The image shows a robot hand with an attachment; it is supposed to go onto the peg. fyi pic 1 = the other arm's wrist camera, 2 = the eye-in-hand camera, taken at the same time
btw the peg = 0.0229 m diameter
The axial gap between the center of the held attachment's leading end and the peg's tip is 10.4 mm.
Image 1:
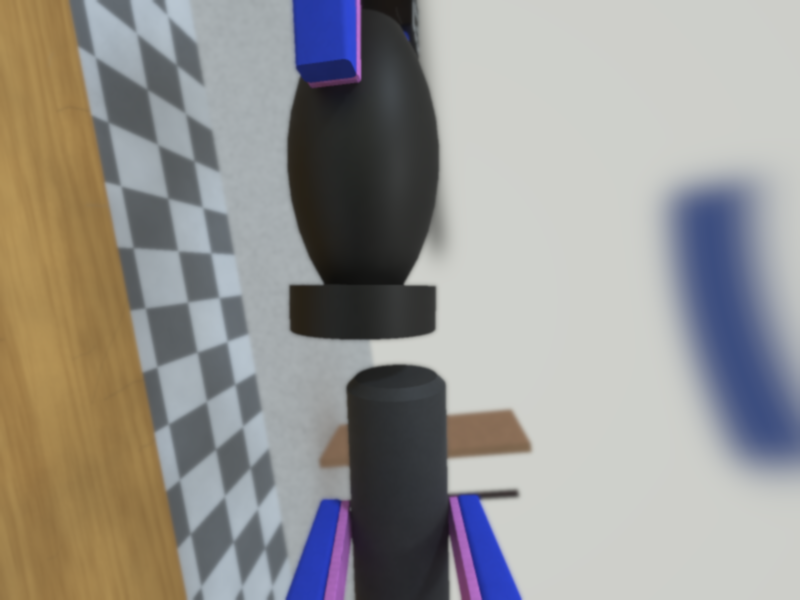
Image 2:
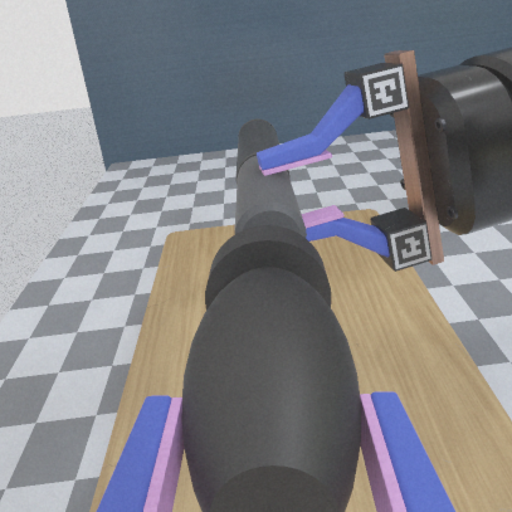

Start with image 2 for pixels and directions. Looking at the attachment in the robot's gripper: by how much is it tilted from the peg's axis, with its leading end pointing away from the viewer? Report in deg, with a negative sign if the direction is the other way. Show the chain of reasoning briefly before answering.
If it were straight, the attachment would be seen about 31° from end-on
It's seen about 29° from end-on
Its tail end leans 31 - 29 = 2° toward the viewer, so its leading end points away from the viewer
=> 2

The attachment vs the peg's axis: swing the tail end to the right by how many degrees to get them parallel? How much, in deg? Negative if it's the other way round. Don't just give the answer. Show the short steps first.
Leading end at (267, 279)
50 mm back along its center line: (271, 424)
If it were straight, that would be at (282, 431)
The difference has a component of 9.7 px to the left
At about 5.64 px/mm, that's 9.7 / 5.64 = 1.7 mm
Its tail end leans asin(1.7 / 50) = 2° that way, so its leading end points to the right
=> 2

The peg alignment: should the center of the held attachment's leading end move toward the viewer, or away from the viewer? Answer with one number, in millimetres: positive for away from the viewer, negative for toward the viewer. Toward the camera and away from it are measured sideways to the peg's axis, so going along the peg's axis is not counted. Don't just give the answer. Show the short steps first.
Image 2: leading end at (267, 279), peg at (270, 239)
Image 1: leading end at (364, 328), peg at (395, 374)
Let g be the gap along the axis, d the offset away from image 2's camera, and s the offset to the right in image 2
s ≈ -2.3 mm
In image 2 it looks 11.3 mm out along the axis: 0.44 g + 0.9 d + 0.02 s = 11.3
In image 1 it looks 10.9 mm out along the axis: 0.96 g + 0.03 d - 0.28 s = 10.9
Solving: g = 10.4 mm, d = 7.5 mm
=> -7.5

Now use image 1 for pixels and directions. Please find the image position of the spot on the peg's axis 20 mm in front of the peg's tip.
(393, 287)

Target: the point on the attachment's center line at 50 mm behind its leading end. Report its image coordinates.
(364, 112)

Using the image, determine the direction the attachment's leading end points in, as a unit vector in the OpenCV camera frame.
[-0.01, 1.00, 0.04]

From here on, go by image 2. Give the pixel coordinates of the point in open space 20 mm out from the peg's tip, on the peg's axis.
(275, 272)

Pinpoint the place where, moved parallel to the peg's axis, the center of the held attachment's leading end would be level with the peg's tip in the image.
(265, 262)

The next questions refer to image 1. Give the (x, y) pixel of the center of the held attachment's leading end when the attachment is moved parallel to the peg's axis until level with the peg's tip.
(365, 371)

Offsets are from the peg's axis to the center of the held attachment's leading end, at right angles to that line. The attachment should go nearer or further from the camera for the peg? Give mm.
Nearer, 3.5 mm.

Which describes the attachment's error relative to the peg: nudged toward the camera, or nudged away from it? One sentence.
It's nudged away from the camera.
